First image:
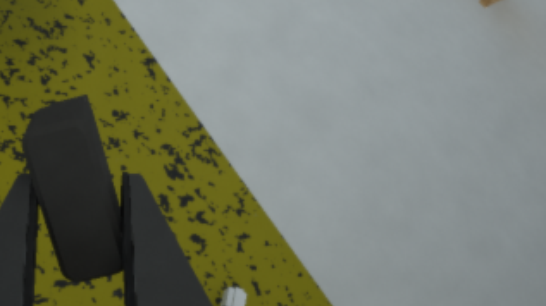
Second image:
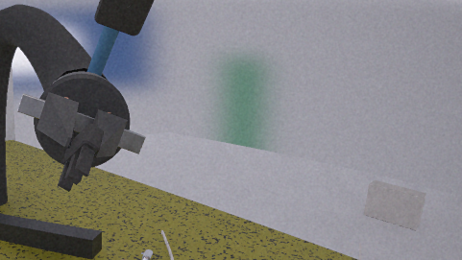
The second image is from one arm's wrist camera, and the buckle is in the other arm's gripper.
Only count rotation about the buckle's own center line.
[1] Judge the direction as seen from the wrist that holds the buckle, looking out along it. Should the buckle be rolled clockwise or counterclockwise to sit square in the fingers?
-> Clockwise
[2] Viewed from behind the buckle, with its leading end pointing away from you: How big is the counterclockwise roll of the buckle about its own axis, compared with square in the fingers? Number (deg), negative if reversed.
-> 16
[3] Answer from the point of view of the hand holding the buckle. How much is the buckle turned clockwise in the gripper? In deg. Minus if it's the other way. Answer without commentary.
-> -16
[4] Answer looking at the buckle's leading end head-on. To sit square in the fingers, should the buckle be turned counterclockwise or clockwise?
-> Counterclockwise
